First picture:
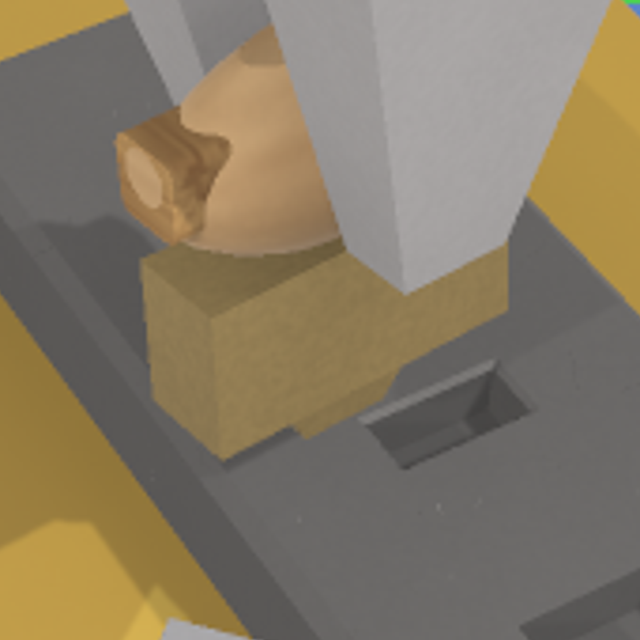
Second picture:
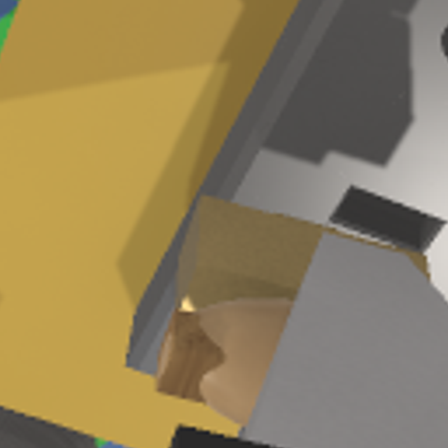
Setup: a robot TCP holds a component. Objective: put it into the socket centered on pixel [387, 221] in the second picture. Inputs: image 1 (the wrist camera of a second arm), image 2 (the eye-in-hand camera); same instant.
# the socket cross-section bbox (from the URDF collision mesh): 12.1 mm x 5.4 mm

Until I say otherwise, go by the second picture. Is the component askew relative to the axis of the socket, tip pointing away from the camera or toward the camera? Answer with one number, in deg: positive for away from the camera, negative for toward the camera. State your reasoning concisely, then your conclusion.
If it were straight, the component would be seen about 42° from end-on
It's seen about 34° from end-on
Its rear end leans 42 - 34 = 8° toward the camera, so its tip points away from the camera
So: 8
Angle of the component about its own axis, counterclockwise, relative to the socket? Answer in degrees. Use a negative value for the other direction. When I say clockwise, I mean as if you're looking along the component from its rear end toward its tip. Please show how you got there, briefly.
Across its tip, its midline runs from [271, 221] to [331, 237]
Matched to the socket, that would run from [272, 219] to [330, 239]
So it's rolled about 5° counterclockwise
So: 5
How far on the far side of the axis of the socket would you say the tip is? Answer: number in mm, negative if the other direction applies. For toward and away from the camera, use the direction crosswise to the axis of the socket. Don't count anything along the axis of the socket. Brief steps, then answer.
The second picture: tip at [301, 229], socket at [387, 221]
The first picture: tip at [334, 410], socket at [449, 414]
Let g be the gap along the axis, d the offset away from the second picture's camera, and s the offset to the right in the second picture
s ≈ -10.2 mm
In the second picture it looks 0.7 mm out along the axis: 0.66 g + 0.75 d + 0.04 s = 0.7
In the first picture it looks -0.6 mm out along the axis: 0.67 g - 0.33 d + 0.67 s = -0.6
Solving: g = 7.0 mm, d = -4.7 mm
So: -4.7
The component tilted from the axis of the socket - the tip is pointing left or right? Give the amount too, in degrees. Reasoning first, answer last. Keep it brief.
Tip at [301, 229]
10 mm back along its center line: [304, 280]
If it were straight, that would be at [298, 290]
The difference has a component of 6.2 px right
At about 9.16 px/mm, that's 6.2 / 9.16 = 0.7 mm
Its rear end leans asin(0.7 / 10) = 4° that way, so its tip points left
So: Left, 4°
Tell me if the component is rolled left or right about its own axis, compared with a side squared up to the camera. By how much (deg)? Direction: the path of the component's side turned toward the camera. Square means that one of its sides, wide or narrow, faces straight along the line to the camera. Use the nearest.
Right, 22°
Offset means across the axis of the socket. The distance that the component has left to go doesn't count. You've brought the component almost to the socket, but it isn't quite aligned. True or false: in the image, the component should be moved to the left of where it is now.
False
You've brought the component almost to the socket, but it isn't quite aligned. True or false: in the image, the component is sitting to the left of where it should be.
True
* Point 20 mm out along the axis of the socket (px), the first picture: [470, 231]
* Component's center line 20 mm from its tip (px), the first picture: [324, 195]
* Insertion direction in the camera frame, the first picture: [0.05, 0.63, 0.77]
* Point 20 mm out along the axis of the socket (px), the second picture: [390, 340]
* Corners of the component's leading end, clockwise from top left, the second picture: [274, 212], [335, 228], [327, 246], [267, 230]
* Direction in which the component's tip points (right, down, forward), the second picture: [0.01, -0.55, 0.83]
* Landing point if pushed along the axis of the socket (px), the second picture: [303, 191]
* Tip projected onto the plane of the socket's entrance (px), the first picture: [330, 469]
